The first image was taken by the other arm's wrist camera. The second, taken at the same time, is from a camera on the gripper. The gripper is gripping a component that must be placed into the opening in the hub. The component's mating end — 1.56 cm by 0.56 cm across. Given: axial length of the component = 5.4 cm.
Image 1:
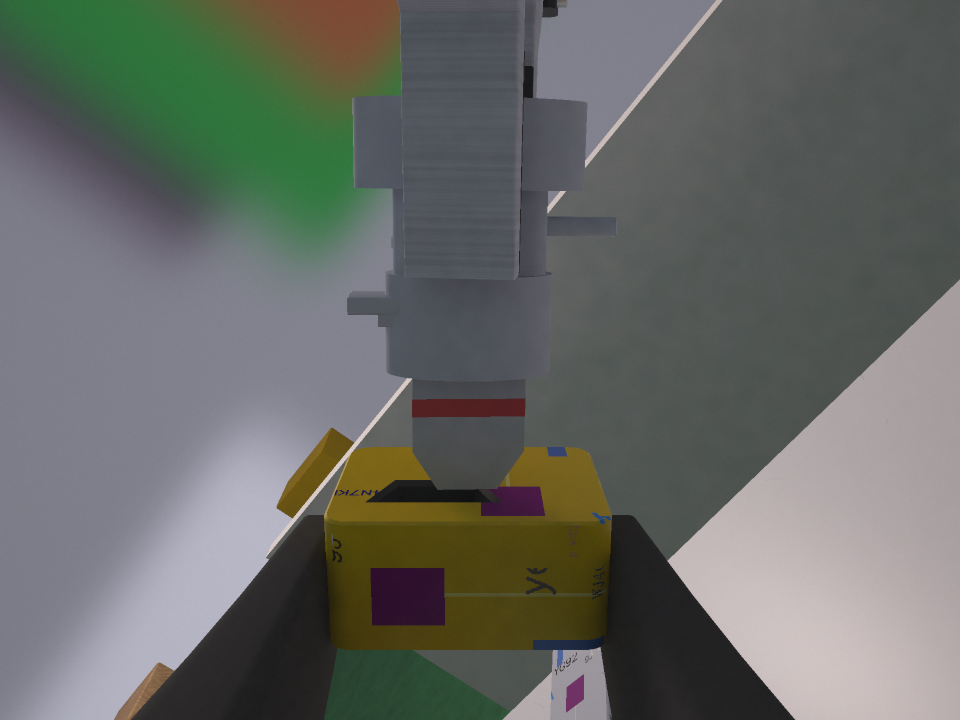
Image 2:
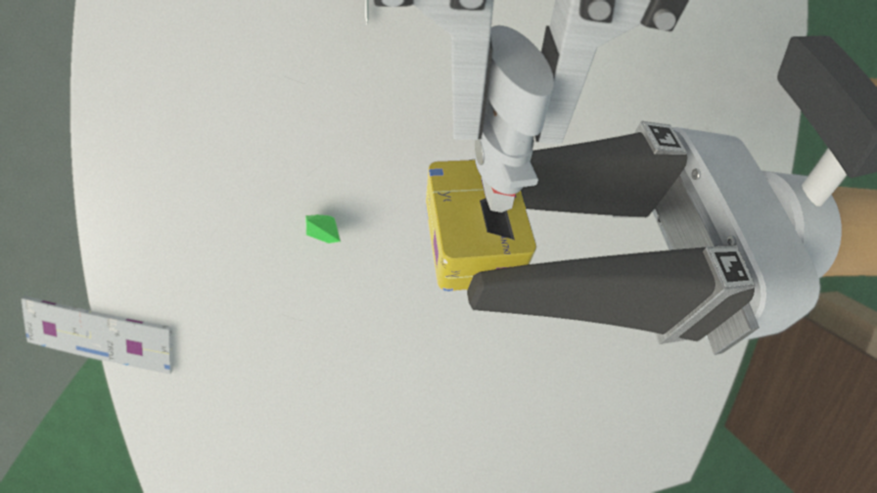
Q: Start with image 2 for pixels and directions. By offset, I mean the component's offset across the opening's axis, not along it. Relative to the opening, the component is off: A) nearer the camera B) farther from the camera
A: B
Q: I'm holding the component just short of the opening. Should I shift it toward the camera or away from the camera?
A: I should shift it toward the camera.
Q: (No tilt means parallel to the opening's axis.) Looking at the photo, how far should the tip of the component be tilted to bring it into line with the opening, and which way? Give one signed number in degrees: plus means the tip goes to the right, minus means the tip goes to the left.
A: -3°
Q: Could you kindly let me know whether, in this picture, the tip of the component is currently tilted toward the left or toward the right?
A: The tip is tilted toward the right.
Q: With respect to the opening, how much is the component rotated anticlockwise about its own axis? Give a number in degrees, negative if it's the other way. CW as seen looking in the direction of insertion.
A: 5
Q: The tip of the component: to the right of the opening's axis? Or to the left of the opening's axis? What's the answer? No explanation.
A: Left
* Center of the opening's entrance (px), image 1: (435, 490)
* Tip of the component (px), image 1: (466, 485)
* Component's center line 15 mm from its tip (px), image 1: (467, 384)
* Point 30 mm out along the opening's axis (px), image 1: (432, 286)
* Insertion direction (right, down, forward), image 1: [0.00, 0.97, 0.25]
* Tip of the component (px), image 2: (492, 202)
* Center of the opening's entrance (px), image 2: (495, 215)
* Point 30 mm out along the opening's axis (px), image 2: (514, 145)
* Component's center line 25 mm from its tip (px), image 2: (503, 144)
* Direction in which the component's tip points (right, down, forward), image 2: [-0.03, 0.56, 0.83]
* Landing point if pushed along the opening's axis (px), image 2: (492, 203)
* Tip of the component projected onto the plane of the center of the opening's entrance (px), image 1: (466, 490)
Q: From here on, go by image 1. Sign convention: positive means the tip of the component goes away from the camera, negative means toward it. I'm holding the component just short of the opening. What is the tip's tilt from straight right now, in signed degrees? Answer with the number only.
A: -2
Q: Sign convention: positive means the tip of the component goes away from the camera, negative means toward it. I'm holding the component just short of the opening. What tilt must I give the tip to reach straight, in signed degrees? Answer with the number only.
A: 2
